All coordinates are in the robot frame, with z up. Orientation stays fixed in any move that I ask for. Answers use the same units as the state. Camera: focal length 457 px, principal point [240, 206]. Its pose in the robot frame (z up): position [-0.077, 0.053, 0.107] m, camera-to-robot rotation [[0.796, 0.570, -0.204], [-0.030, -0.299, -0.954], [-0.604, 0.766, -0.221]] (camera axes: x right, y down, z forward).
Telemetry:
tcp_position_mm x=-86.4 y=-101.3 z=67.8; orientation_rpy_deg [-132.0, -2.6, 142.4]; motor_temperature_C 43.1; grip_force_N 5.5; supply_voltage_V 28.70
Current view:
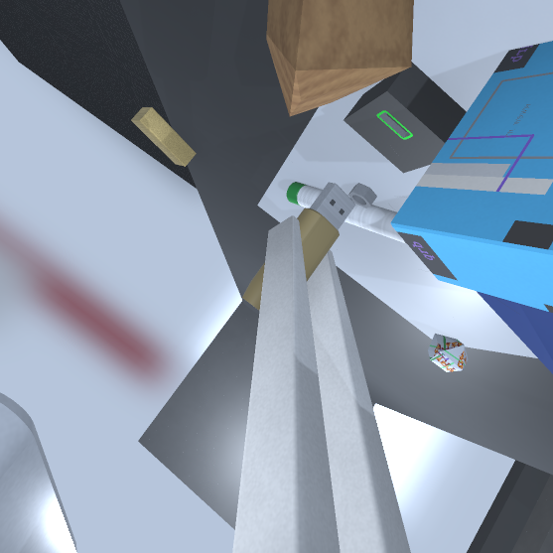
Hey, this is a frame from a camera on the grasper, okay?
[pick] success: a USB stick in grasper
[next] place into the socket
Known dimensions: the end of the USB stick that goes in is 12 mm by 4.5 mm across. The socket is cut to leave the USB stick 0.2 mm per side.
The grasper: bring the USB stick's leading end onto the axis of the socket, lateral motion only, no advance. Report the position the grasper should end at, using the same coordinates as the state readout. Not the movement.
x=-85.6 y=-100.5 z=67.8
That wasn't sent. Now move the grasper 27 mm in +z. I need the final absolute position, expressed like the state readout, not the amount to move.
x=-86.4 y=-101.3 z=94.8
